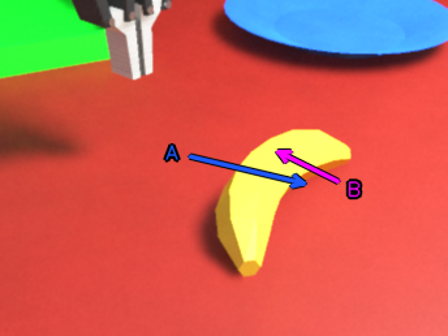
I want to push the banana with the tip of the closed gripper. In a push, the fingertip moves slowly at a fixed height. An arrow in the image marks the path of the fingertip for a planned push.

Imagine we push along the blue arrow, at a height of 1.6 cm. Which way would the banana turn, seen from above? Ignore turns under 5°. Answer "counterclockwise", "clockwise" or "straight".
clockwise
